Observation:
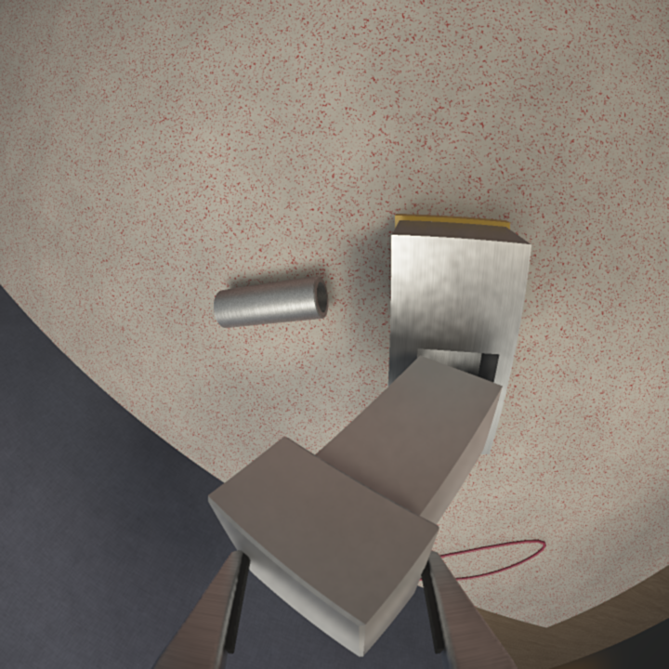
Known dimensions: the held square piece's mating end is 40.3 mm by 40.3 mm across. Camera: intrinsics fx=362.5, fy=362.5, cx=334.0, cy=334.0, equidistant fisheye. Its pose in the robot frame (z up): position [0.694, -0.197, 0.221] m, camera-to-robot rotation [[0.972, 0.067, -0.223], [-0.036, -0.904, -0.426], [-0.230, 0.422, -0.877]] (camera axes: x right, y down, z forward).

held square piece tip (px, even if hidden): (454, 403)
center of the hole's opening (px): (454, 386)
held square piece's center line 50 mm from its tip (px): (398, 476)
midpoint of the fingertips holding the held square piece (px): (334, 557)
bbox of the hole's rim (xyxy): [411, 348, 499, 420]
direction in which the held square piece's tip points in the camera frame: [0.64, -0.43, 0.64]
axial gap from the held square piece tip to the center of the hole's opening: 17 mm
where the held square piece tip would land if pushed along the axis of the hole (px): (452, 384)
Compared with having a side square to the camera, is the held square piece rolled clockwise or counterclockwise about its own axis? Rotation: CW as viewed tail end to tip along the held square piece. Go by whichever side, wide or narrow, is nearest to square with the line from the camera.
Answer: counterclockwise
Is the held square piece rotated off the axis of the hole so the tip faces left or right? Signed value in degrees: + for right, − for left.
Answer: 27
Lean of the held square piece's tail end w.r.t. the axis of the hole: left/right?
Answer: left
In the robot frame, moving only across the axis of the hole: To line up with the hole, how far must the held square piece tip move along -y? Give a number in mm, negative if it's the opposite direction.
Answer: 1
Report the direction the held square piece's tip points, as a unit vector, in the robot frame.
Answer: [0.45, 0.09, -0.89]
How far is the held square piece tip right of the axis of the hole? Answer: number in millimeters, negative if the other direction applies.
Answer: -1
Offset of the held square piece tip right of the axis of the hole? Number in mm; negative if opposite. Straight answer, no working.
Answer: -1
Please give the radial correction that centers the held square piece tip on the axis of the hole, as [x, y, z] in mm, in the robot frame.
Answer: [0.9, -1.5, 0.0]
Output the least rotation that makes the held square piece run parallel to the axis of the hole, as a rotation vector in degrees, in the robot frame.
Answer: [-5, 27, 0]
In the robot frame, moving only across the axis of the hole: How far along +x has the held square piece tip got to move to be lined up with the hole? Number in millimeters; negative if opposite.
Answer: 1
